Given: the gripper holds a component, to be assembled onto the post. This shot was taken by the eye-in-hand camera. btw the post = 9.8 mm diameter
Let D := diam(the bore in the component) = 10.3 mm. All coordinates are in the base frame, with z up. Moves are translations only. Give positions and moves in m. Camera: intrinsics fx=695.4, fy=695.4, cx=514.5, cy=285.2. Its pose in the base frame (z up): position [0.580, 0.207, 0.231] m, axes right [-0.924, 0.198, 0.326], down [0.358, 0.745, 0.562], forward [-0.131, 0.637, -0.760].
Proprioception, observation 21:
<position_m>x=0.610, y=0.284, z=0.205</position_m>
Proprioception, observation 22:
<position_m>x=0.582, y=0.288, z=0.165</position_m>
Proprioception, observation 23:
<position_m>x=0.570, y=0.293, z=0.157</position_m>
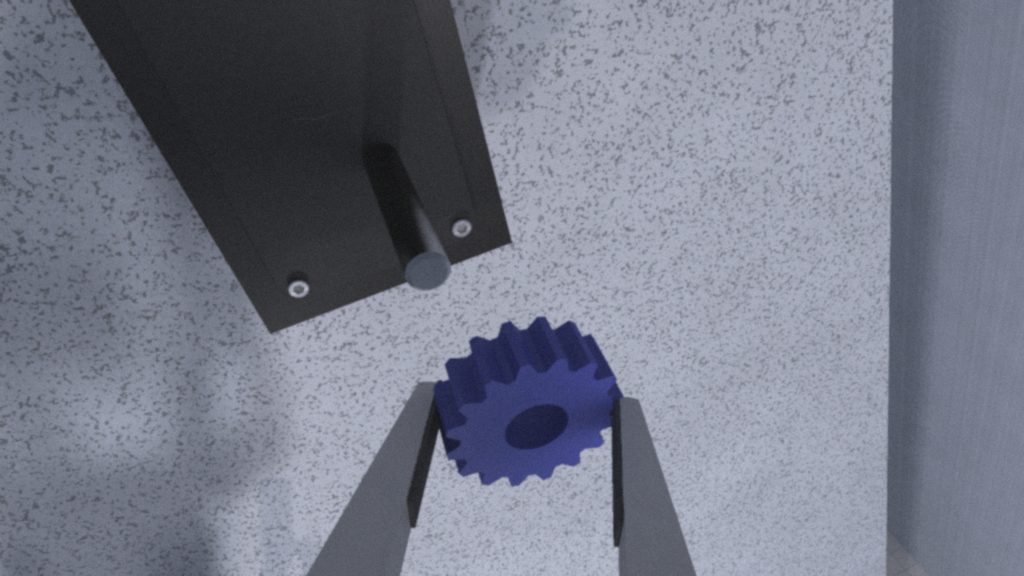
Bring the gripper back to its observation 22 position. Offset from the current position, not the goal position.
x=0.012, y=-0.005, z=0.008
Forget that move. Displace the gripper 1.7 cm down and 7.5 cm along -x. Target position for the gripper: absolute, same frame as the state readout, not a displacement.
x=0.495, y=0.293, z=0.140
